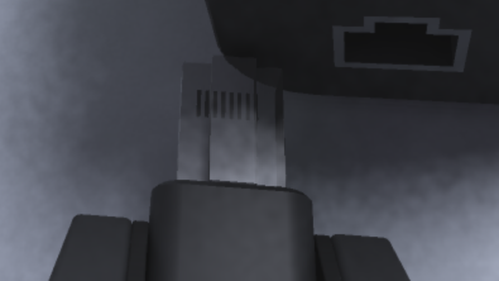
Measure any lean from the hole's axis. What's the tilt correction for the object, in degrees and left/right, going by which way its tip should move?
5.0° right
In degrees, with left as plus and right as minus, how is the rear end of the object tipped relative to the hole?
-5.0°
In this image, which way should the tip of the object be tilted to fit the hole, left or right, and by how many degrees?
Right, 5.0 degrees
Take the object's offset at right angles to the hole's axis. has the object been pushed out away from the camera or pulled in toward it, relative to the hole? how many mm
pushed out away from the camera, 4.9 mm
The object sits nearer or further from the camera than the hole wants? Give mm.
Further, 4.9 mm.
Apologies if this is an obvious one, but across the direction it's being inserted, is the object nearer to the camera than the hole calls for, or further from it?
further
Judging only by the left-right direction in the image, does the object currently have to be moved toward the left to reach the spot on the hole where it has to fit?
No
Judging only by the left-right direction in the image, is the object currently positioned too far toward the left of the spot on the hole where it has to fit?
Yes
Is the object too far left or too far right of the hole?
left
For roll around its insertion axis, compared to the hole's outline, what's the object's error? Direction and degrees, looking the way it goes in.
Clockwise 12.7°
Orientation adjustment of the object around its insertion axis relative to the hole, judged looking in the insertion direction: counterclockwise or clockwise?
counterclockwise
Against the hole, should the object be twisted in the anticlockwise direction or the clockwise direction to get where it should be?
anticlockwise
